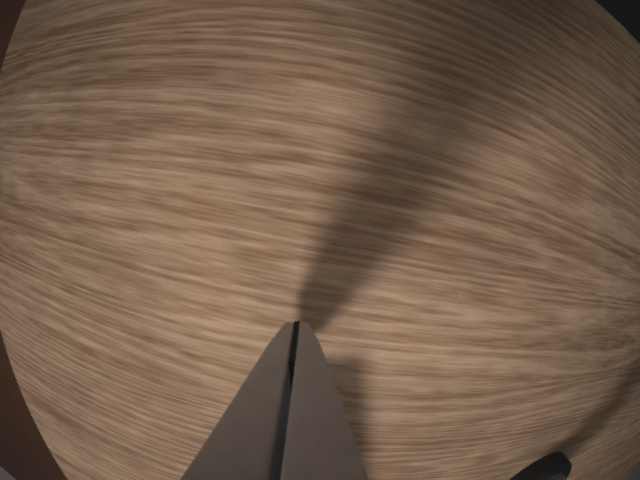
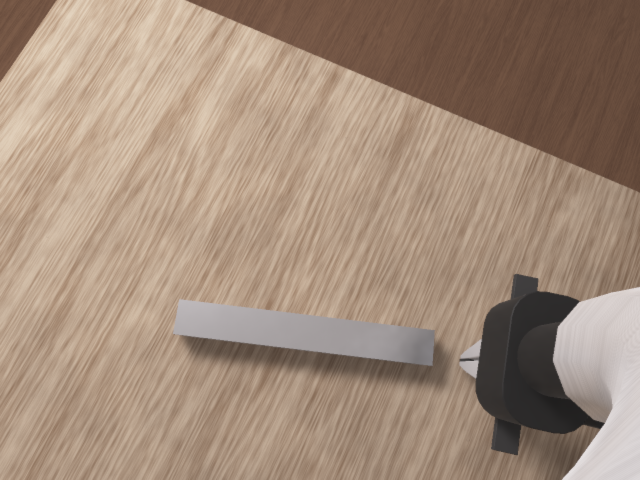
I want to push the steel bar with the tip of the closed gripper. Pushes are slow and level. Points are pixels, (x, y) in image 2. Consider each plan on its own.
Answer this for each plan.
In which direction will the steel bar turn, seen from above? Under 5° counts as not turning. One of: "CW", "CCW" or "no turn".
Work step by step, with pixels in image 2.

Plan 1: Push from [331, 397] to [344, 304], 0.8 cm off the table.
Center of mass: [304, 332]
Looking along the push, its line passes 3.5 cm right of the center of mass.
Pushing on the right turns it counterclockwise.
Answer: CCW

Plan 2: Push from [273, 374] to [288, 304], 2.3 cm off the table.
Center of mass: [304, 332]
Looking along the push, its line passes 2.0 cm left of the center of mass.
Pushing on the left turns it clockwise.
Answer: CW
